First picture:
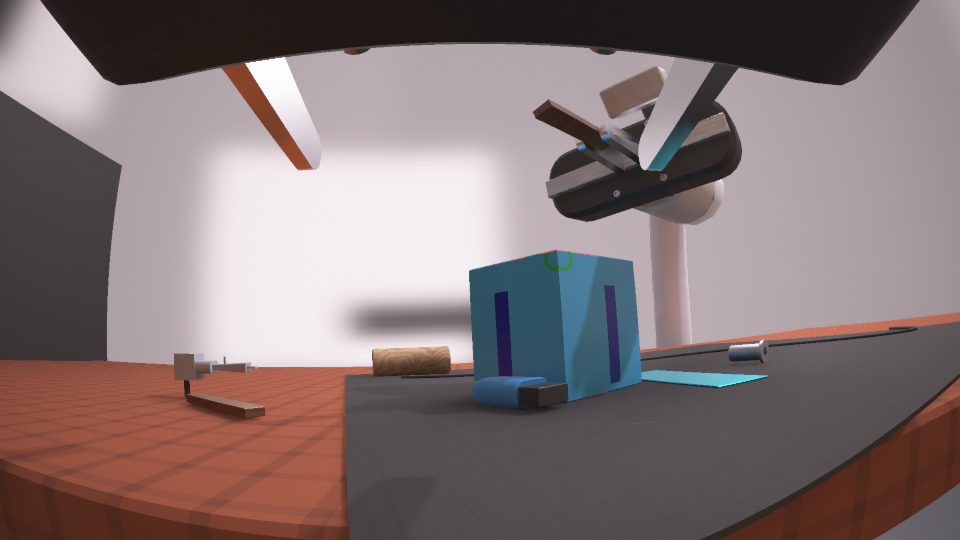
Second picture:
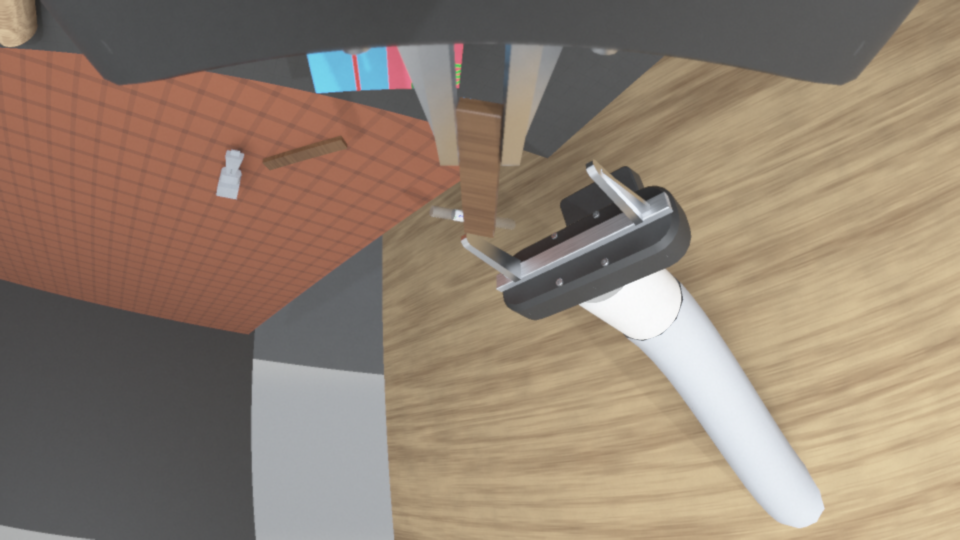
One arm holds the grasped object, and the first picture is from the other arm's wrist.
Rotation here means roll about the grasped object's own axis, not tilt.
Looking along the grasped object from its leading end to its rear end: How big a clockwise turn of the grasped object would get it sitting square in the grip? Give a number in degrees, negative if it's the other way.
+12
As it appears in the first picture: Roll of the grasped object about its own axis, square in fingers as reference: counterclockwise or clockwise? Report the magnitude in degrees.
Counterclockwise, 12°
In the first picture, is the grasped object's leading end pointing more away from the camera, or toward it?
Toward
